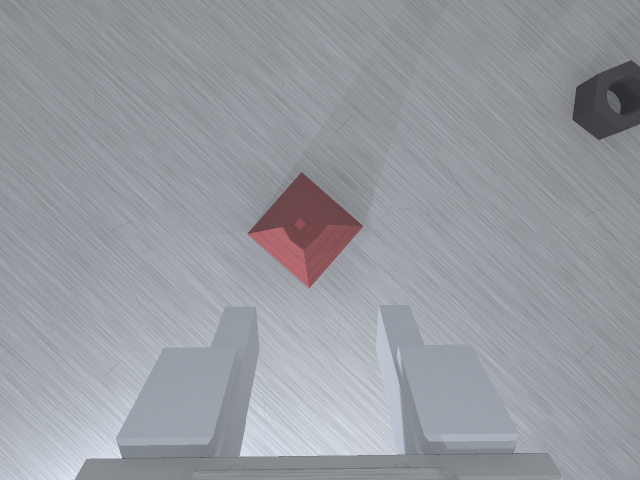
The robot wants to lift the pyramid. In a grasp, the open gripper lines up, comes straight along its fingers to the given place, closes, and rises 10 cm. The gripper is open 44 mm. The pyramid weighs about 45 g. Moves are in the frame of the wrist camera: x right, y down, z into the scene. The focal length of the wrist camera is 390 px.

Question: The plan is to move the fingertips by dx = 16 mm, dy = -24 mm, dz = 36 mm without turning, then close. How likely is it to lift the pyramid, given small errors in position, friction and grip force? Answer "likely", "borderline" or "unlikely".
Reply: unlikely

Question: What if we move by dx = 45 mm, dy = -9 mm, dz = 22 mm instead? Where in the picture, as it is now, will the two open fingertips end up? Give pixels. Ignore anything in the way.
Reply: (371, 293) and (474, 292)

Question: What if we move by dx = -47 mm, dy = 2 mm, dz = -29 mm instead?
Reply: (81, 354) and (231, 352)

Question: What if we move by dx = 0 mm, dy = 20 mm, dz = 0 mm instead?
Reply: (258, 380) and (376, 379)

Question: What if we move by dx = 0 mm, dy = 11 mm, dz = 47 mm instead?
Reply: (273, 328) and (362, 327)

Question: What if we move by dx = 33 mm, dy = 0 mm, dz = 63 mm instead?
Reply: (339, 300) and (421, 299)

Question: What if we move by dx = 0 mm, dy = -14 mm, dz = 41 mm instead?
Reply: (271, 277) and (364, 277)

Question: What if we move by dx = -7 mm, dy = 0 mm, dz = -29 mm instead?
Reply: (219, 349) and (368, 348)

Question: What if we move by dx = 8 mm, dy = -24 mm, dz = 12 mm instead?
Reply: (282, 260) and (392, 259)
